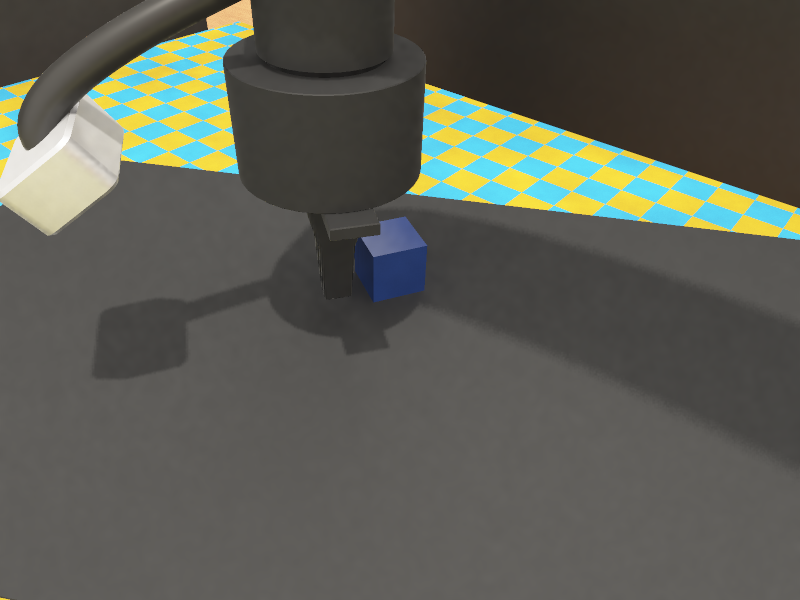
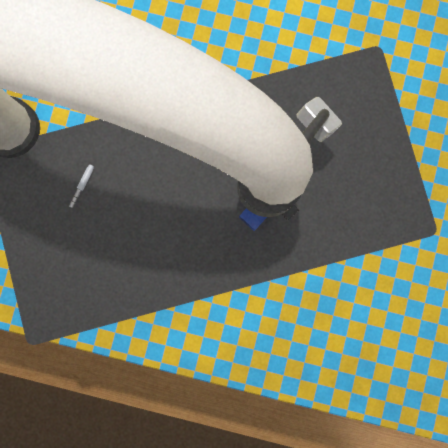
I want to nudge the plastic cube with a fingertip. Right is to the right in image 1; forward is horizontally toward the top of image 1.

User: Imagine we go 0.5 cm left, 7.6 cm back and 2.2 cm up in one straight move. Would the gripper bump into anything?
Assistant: No
